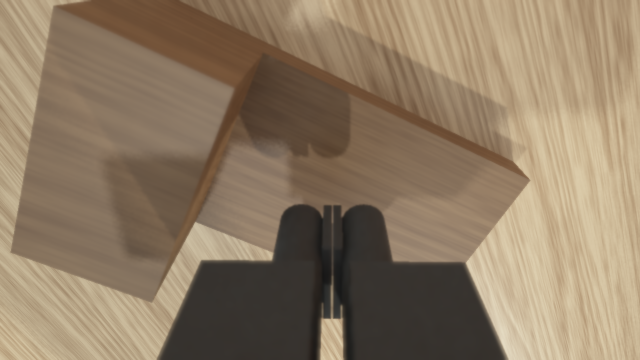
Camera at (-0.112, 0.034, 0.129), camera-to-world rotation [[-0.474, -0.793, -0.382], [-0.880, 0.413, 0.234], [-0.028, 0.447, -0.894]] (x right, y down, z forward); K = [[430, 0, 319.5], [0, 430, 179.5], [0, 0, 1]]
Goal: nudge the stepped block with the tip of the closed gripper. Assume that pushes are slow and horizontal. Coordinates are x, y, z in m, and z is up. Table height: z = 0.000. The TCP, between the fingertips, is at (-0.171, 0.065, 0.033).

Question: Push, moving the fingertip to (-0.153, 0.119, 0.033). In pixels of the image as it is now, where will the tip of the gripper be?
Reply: (133, 264)

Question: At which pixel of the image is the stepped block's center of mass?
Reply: (247, 161)

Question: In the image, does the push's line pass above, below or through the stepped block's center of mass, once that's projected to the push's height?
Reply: Below it

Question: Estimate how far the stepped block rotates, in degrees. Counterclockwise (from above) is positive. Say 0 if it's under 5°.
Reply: -20

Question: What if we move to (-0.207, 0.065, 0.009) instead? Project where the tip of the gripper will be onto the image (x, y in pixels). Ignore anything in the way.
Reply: (380, 275)
